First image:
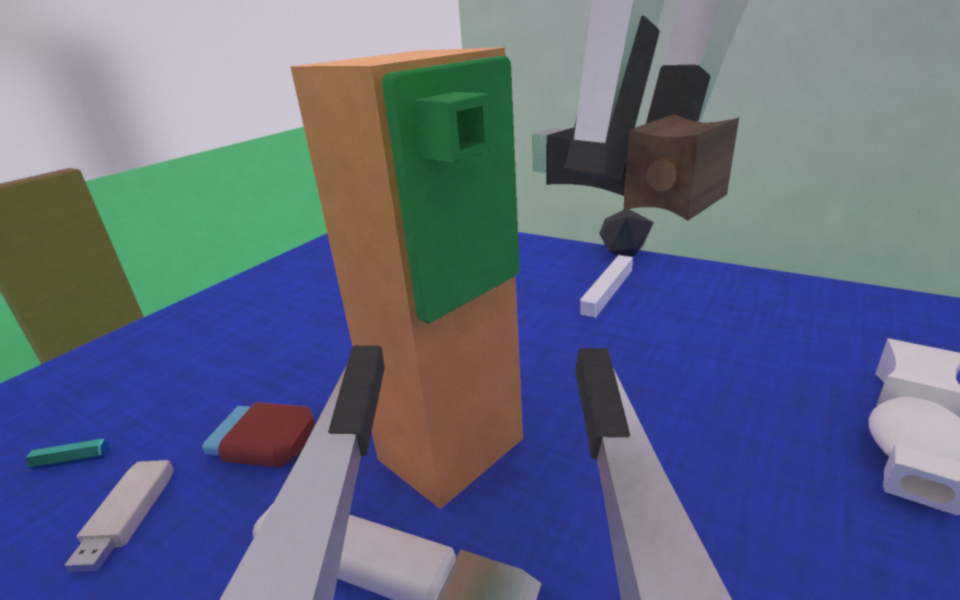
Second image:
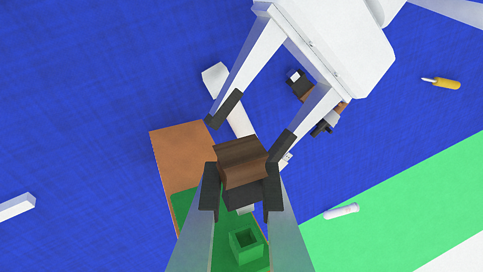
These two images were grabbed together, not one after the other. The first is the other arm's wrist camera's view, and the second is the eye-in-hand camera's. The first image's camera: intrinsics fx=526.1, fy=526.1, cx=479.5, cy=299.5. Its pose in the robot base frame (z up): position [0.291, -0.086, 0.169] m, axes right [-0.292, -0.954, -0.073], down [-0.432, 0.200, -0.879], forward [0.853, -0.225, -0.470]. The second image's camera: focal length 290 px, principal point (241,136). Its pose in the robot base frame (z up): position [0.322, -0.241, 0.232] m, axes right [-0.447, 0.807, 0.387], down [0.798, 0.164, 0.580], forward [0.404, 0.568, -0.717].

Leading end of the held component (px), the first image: (542,149)
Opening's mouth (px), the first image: (471,127)
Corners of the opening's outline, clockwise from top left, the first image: (456,111), (482,105), (485,143), (459,150)
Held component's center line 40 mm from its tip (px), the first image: (696,165)
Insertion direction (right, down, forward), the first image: [-0.72, -0.28, 0.63]
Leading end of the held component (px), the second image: (243,207)
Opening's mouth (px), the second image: (245,237)
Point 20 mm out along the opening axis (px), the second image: (246,217)
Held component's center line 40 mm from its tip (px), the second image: (240,156)
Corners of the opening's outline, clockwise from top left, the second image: (234,233), (250,227), (257,241), (241,248)
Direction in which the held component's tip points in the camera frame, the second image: [0.04, 0.76, 0.64]
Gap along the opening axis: 25 mm
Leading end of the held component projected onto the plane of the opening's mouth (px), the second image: (243,232)
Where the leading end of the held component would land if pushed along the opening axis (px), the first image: (472,140)
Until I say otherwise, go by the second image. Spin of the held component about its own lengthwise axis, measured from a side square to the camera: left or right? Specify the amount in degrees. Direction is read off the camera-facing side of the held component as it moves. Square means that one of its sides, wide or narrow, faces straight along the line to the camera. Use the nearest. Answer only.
Right, 18.4 deg
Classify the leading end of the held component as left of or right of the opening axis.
Left
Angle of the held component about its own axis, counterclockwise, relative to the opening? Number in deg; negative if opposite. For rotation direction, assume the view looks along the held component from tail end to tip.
-1.7
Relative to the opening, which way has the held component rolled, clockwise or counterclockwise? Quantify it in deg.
Clockwise, 1.7 deg
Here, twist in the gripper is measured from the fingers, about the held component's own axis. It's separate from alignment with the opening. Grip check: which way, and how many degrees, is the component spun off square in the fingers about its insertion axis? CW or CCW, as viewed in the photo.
CCW 21.5°
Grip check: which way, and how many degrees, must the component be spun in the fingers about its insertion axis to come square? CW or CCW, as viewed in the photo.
CW 21.5°
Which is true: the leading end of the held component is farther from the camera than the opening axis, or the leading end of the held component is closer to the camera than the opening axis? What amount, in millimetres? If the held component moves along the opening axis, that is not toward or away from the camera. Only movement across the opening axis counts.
Farther, 3 mm
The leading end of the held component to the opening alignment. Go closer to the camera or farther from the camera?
Closer
